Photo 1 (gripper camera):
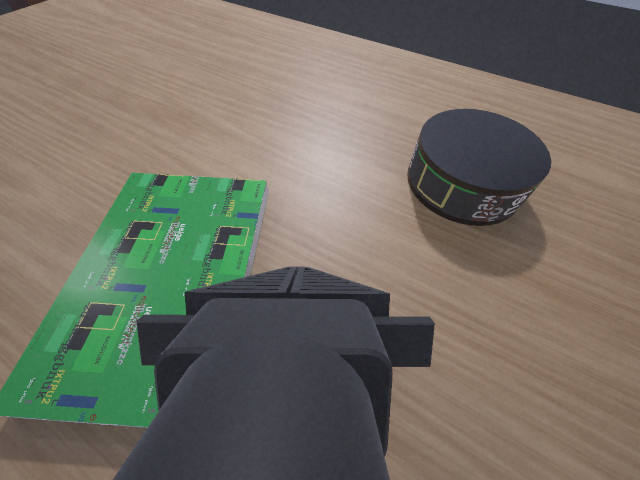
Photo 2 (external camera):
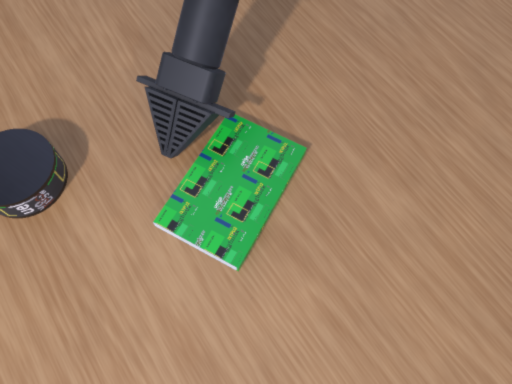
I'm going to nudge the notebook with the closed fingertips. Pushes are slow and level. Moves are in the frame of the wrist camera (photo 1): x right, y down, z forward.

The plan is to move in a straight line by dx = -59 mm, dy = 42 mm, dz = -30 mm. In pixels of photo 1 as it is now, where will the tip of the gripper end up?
(170, 376)

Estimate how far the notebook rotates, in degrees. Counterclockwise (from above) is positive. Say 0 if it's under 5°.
-22

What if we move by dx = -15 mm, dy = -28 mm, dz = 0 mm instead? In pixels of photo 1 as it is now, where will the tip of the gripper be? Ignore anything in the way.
(271, 232)

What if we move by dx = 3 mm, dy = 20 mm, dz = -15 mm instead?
(301, 322)

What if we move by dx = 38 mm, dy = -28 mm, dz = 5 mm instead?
(361, 232)

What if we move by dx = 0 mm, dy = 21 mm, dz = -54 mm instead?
(288, 351)

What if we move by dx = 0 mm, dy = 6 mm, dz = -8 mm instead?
(297, 293)
